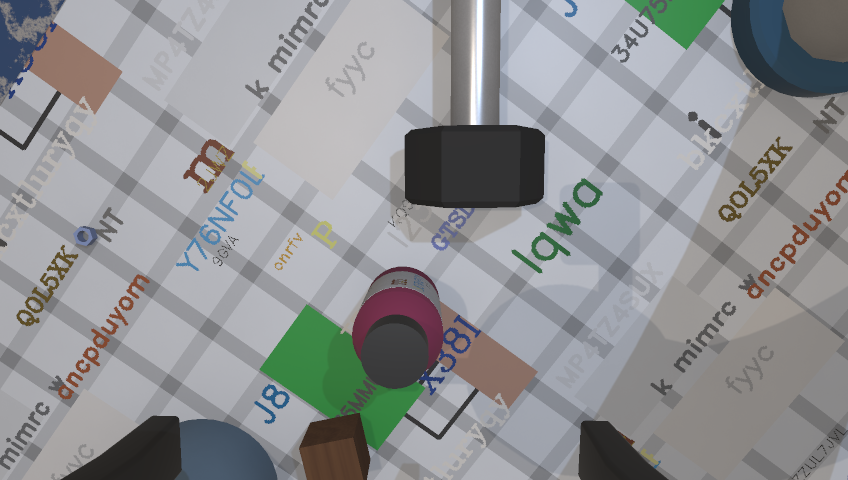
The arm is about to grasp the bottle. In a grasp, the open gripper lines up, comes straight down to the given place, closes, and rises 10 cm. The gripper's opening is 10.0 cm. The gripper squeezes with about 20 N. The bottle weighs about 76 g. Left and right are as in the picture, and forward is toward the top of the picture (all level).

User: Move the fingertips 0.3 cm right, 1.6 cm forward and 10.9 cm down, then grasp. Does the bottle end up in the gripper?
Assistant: No.

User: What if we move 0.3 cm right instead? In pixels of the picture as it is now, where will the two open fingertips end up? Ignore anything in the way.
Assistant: [191, 444] and [590, 449]
